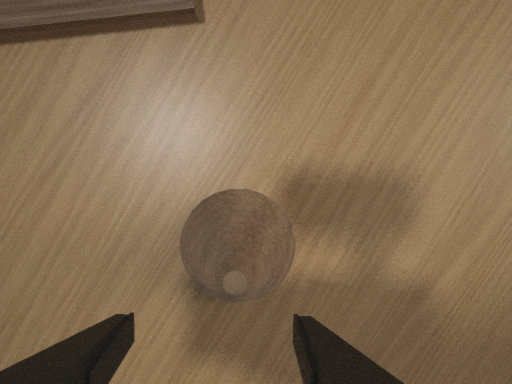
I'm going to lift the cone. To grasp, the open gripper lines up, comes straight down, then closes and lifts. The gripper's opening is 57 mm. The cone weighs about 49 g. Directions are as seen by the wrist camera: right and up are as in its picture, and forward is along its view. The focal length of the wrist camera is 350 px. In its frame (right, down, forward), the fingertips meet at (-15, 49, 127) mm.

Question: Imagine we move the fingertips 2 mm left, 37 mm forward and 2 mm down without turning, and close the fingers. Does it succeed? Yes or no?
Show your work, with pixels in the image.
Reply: Open fingertips: (158, 300) and (280, 301)
Their height above the table: 38 mm
Way in: clear.
The fingers overlap it by 9 mm from their tips.
They only catch its edge, so the first finger pushes it aside.
Answer: No
